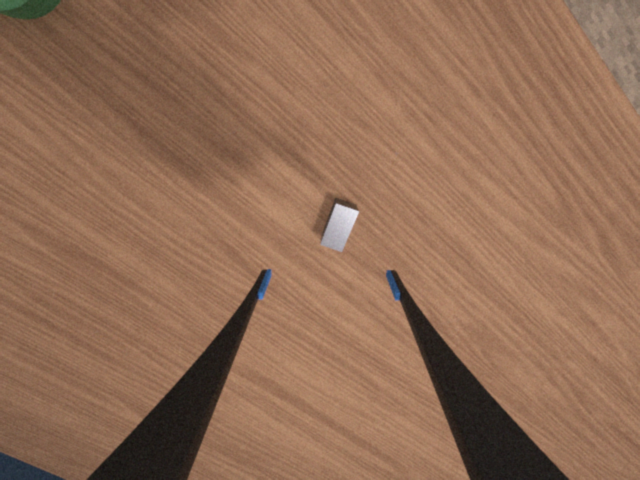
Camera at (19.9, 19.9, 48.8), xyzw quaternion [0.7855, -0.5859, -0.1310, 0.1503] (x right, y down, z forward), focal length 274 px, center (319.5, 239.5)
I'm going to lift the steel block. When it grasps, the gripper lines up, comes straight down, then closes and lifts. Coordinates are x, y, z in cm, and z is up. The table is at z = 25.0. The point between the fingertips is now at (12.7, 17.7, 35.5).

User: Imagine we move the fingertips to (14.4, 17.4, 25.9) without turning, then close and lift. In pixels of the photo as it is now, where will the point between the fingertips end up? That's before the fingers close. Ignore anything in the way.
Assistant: (338, 200)

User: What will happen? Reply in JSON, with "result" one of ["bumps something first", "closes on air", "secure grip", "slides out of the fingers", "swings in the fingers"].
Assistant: {"result": "slides out of the fingers"}

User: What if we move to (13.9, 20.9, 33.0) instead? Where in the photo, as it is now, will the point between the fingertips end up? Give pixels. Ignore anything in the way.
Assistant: (284, 222)

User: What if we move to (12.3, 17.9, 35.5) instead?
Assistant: (323, 277)

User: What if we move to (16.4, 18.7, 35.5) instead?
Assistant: (331, 205)

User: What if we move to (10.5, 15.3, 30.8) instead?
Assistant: (350, 273)

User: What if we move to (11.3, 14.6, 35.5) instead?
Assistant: (372, 307)

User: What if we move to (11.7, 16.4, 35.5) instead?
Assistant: (345, 293)

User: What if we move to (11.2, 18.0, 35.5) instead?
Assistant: (316, 293)

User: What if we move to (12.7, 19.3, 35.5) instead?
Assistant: (301, 265)
